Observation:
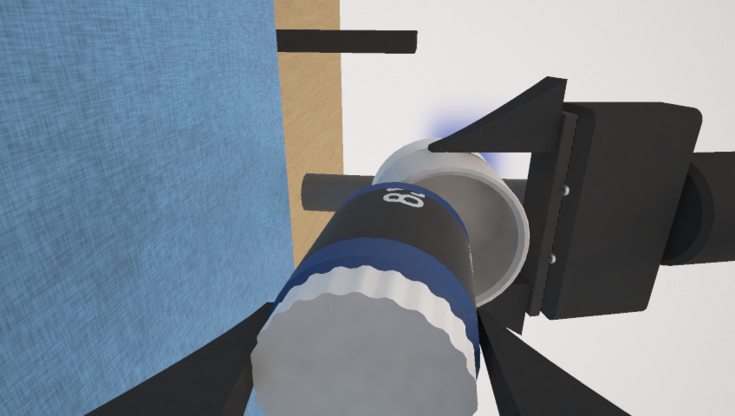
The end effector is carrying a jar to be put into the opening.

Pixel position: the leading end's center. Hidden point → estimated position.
(397, 249)

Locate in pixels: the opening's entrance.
(446, 245)

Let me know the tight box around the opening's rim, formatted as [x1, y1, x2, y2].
[375, 176, 519, 306]

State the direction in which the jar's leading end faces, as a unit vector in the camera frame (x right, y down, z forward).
[0.17, -0.35, 0.92]

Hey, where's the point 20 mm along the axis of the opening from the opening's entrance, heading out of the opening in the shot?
(454, 269)

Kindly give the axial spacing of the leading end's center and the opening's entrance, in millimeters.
4.0

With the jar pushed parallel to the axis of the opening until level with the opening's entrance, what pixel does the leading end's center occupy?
(396, 244)

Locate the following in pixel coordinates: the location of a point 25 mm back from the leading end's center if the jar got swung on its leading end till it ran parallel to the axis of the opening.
(399, 281)

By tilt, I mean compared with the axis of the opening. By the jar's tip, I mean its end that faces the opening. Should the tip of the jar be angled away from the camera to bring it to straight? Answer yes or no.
no

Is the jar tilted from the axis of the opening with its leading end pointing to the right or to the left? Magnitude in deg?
8° right

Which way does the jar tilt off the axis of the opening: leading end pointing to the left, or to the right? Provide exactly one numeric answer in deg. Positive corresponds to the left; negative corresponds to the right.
-8

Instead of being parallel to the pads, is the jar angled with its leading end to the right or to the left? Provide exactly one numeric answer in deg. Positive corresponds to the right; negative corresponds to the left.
+8

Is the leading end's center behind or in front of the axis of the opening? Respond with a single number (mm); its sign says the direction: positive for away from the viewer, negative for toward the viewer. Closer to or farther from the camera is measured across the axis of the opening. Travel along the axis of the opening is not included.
-4.2

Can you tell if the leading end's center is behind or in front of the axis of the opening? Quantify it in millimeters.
4.2 mm in front
